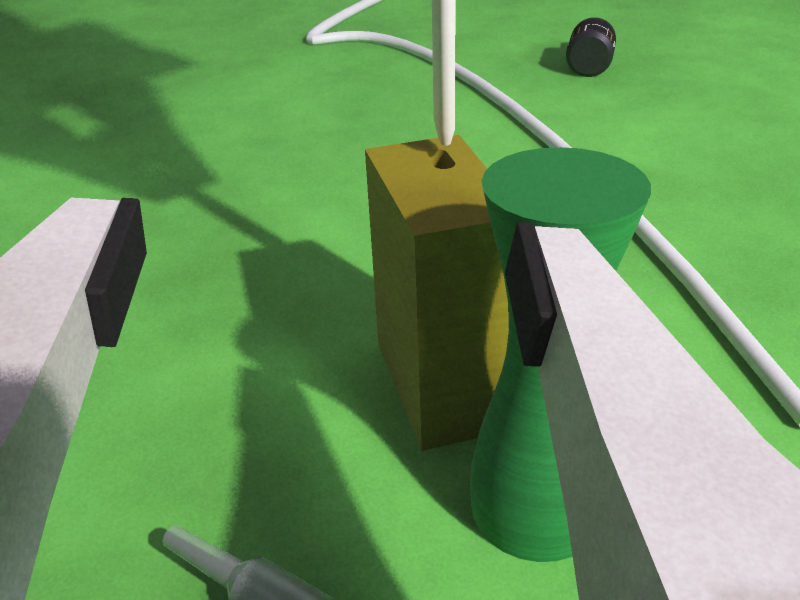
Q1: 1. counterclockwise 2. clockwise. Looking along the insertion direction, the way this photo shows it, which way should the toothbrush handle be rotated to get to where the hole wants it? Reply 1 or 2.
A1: 1
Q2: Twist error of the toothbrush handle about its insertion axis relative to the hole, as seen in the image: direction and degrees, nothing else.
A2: clockwise 5°
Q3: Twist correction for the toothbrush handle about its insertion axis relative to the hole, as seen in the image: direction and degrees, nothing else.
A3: counterclockwise 5°
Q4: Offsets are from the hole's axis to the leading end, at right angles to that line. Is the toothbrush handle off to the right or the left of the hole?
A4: It's off to the right.
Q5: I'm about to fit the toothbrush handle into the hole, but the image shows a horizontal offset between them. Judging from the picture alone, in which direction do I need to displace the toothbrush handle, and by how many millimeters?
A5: Left, 0.9 mm.
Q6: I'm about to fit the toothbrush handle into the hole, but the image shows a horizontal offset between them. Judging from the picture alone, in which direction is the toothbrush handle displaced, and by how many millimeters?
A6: Right, 0.9 mm.
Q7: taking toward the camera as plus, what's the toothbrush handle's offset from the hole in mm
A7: -3.1 mm
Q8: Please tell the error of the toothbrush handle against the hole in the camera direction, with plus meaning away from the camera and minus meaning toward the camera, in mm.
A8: +3.1 mm
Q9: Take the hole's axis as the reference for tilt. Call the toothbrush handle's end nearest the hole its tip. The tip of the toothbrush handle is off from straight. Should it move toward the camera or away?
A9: toward
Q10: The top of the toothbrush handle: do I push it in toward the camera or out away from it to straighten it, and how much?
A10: Out away from the camera, 2 degrees
